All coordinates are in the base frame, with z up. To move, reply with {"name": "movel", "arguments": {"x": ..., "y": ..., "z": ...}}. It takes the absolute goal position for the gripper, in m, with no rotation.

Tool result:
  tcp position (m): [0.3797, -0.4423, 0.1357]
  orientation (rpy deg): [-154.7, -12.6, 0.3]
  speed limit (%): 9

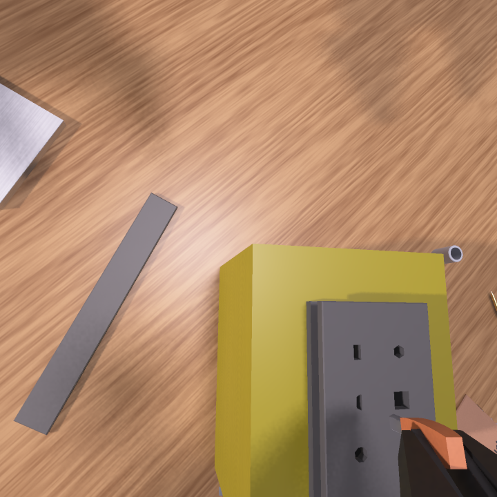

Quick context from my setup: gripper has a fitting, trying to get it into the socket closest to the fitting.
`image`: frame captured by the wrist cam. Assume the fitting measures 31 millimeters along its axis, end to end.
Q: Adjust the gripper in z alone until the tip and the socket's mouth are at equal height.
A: {"name": "movel", "arguments": {"x": 0.3797, "y": -0.4423, "z": 0.1187}}
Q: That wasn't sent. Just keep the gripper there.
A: {"name": "movel", "arguments": {"x": 0.3797, "y": -0.4423, "z": 0.1357}}
